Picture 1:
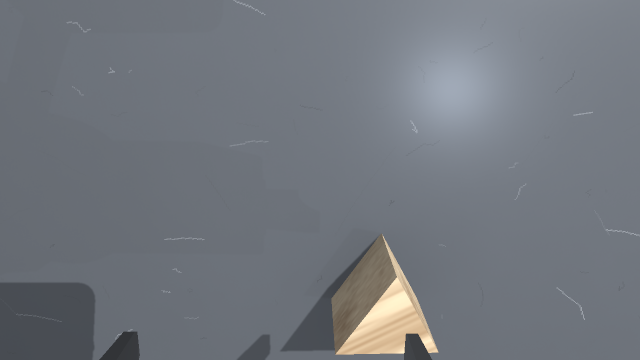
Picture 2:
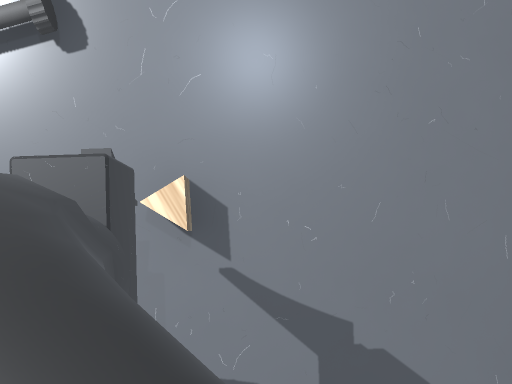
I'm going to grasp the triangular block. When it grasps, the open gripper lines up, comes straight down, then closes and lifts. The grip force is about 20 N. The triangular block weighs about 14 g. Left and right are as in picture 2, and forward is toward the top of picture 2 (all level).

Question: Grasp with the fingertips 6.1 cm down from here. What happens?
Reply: A finger hits the triangular block on the way in.

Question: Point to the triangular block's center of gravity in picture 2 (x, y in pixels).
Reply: [173, 203]
